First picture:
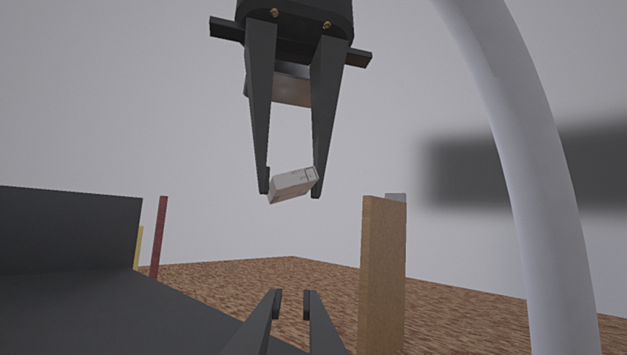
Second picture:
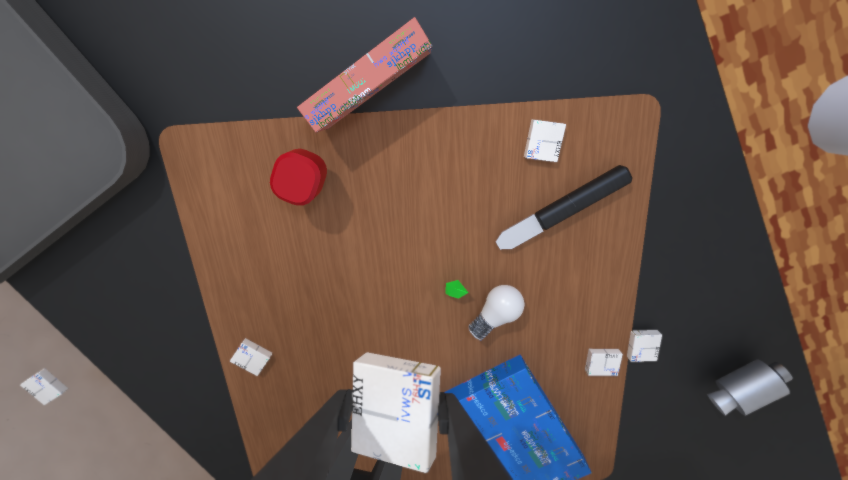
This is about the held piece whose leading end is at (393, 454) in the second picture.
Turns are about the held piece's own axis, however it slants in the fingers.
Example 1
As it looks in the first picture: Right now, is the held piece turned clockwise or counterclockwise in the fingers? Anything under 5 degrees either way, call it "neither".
Counterclockwise
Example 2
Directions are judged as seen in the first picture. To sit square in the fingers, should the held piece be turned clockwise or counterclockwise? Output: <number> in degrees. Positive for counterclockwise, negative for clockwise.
-20.7
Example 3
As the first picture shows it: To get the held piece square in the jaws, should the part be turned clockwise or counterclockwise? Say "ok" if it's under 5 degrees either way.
Clockwise
